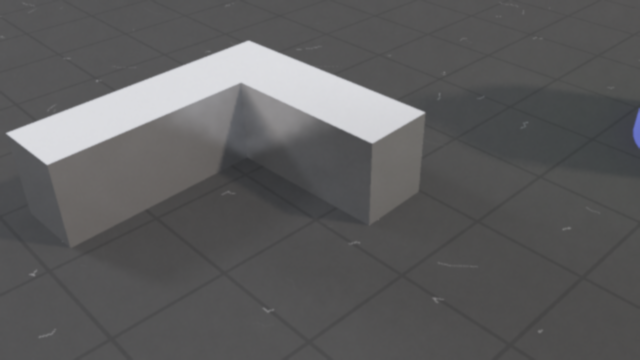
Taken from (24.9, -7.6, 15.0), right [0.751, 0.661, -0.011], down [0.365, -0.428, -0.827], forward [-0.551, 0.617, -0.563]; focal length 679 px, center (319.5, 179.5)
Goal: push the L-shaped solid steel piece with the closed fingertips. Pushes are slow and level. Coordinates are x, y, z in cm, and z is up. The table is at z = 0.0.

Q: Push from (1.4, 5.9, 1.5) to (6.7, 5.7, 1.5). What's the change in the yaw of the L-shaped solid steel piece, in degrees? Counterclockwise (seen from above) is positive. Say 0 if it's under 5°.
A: 17
